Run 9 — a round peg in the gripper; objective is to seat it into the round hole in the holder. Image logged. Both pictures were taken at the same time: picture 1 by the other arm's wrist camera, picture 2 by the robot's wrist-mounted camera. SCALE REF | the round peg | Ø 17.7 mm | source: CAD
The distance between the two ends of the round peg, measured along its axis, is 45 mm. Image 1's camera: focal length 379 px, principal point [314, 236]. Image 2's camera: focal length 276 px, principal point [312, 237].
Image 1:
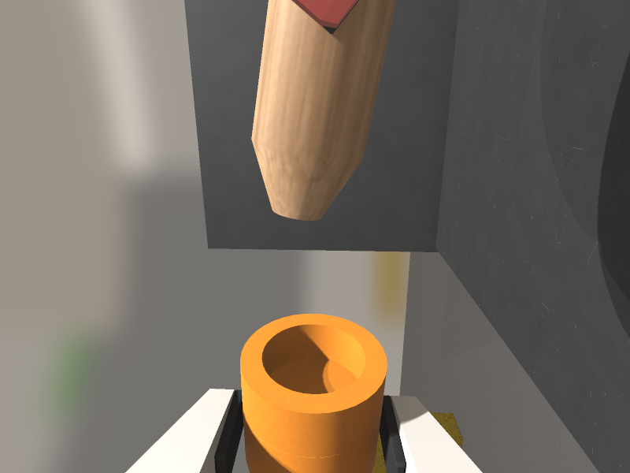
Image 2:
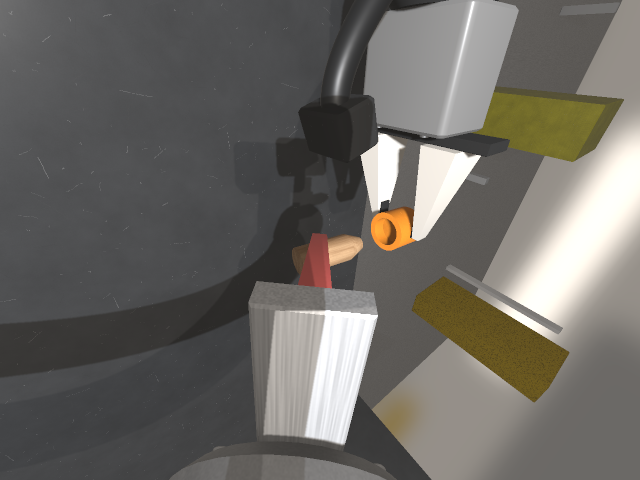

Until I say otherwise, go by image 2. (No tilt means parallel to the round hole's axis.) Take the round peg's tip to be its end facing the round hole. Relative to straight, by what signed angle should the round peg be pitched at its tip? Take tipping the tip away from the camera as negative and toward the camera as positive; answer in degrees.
-9°

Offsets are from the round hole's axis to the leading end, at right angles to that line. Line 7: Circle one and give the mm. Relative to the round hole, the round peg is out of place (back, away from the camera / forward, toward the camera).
Forward, toward the camera, 3.4 mm

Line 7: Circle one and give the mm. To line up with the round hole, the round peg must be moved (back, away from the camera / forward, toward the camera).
Back, away from the camera, 3.4 mm
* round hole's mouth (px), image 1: [313, 354]
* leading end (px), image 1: [296, 212]
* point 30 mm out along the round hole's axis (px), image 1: [318, 210]
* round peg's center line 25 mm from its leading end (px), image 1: [324, 49]
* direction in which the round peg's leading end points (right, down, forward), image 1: [-0.18, 0.94, 0.30]
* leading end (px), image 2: [359, 242]
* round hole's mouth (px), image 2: [385, 231]
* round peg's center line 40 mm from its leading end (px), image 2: [305, 259]
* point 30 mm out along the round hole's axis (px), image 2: [355, 241]
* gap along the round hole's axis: 29.8 mm
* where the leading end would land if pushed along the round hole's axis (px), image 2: [389, 232]
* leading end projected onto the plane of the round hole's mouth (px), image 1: [295, 357]

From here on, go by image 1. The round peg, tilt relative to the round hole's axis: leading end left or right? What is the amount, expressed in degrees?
left, 8°

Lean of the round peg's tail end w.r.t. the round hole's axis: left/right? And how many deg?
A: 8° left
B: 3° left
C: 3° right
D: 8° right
D
